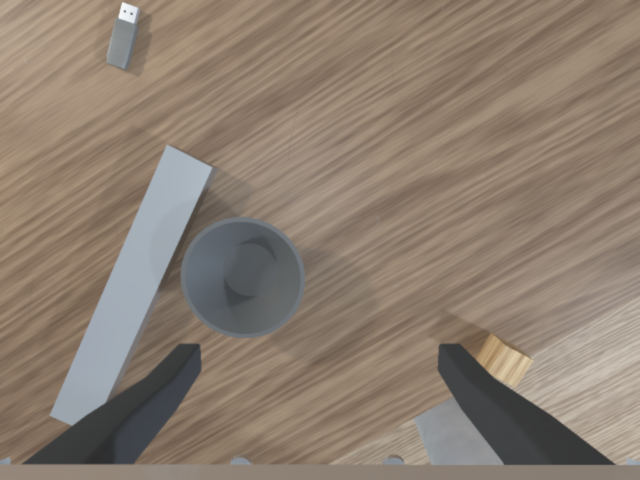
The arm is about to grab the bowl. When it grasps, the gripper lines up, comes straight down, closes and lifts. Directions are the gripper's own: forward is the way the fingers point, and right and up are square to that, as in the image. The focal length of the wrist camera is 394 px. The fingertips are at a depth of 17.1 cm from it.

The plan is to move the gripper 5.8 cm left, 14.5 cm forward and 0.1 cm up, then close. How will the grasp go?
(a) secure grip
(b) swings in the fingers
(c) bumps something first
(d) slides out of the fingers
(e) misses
a

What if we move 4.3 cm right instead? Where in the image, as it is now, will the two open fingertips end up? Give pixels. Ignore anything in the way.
(298, 358) and (536, 358)

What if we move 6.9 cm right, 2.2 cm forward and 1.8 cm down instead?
(354, 371) and (562, 371)

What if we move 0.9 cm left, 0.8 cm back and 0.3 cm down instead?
(173, 372) and (421, 373)

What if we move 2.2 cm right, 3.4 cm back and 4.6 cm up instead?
(230, 274) and (540, 273)

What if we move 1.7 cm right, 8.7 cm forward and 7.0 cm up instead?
(265, 189) and (430, 188)

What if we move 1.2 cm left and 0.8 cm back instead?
(167, 366) and (415, 366)

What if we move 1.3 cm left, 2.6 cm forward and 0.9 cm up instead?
(188, 318) and (396, 318)

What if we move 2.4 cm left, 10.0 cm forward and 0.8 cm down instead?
(210, 303) and (360, 303)
